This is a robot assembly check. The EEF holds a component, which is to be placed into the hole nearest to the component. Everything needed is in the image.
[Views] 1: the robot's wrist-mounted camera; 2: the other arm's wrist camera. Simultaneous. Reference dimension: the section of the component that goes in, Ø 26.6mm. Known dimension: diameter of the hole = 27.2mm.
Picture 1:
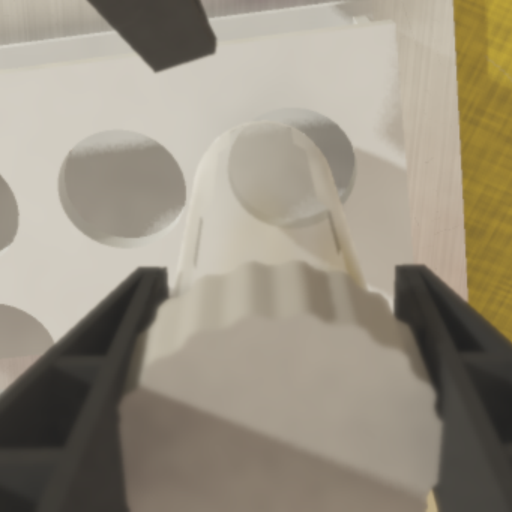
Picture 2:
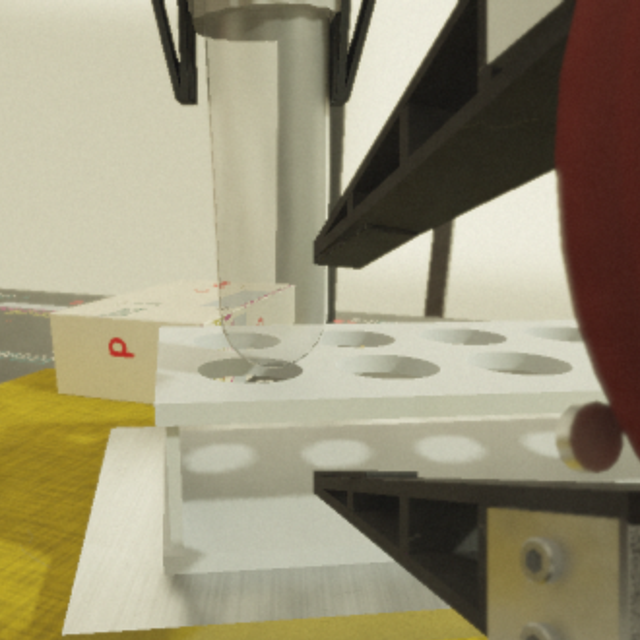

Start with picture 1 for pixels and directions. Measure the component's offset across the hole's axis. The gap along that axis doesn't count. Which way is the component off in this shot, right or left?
It's off to the left.
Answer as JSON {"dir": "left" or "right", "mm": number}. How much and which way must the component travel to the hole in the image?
{"dir": "right", "mm": 6.2}
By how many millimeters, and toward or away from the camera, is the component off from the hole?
1.2 mm toward the camera.
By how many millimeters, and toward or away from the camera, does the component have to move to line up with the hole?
1.2 mm away from the camera.
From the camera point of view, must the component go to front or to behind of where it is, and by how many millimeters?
To behind, 1.2 mm
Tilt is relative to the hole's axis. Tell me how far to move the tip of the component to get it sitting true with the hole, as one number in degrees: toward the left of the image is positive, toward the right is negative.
-2°
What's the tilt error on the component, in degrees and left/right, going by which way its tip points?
2° left
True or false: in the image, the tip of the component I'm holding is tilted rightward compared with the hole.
False
